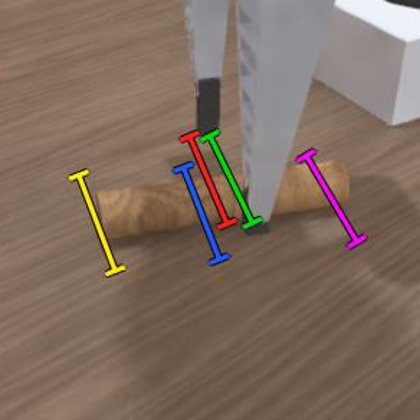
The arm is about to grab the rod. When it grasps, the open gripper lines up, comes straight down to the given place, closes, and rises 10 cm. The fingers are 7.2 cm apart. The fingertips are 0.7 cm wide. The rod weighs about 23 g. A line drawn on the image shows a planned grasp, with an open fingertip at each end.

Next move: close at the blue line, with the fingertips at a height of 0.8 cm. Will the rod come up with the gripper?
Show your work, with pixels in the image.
Open fingertips: (183, 167) and (219, 259)
Way in: clear.
The fingers overlap it by 1.2 cm from their tips.
Width at the pads: 2.0 cm
Once gripped, the pads press on it head-on.
Weight: about 23 g
Center of mass: (223, 198), 1.2 cm horizontally from the middle of where it's gripped
The pads can hold that.
Answer: Yes
